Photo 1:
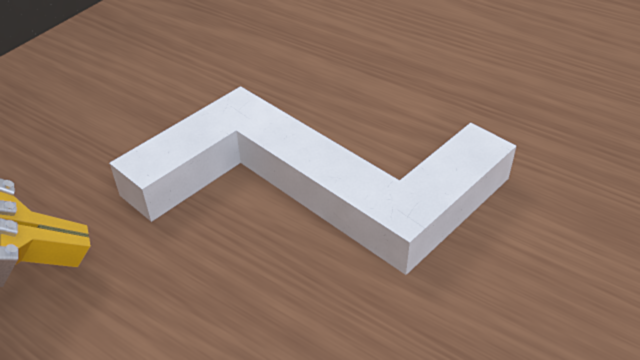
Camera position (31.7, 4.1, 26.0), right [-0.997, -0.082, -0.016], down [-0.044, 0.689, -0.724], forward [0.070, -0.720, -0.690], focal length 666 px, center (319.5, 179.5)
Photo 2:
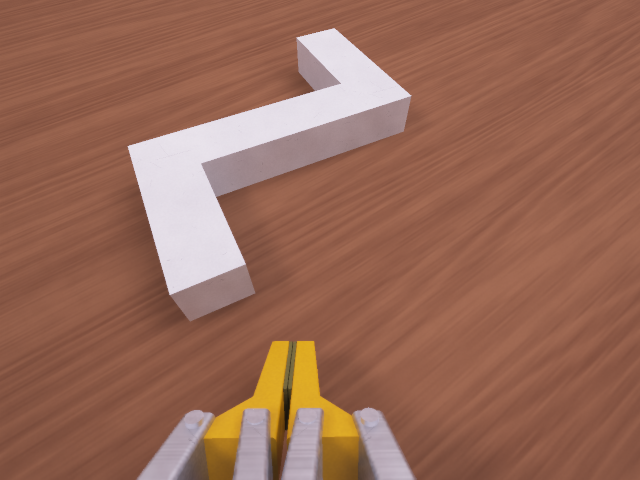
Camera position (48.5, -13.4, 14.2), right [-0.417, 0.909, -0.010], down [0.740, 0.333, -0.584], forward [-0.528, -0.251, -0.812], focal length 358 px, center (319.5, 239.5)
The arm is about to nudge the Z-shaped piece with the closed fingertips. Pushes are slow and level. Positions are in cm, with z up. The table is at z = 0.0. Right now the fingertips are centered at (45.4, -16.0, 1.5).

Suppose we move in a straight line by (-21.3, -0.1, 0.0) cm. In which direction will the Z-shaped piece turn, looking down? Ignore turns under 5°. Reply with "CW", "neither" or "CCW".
neither

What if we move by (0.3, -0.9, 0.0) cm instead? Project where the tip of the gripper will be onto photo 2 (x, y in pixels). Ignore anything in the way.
(268, 357)

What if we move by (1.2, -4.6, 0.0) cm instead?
(167, 337)
